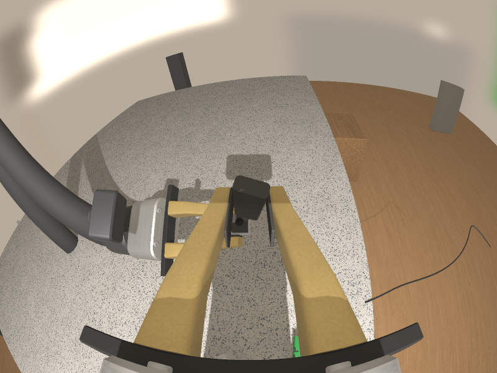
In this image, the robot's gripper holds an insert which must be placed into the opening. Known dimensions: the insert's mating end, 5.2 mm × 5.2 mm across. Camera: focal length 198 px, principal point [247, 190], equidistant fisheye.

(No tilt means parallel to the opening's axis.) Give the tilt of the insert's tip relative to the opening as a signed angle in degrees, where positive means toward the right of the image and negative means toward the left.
-4°
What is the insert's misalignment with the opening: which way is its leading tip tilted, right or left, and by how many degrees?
Left, 4 degrees
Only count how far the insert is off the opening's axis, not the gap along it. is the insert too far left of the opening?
no
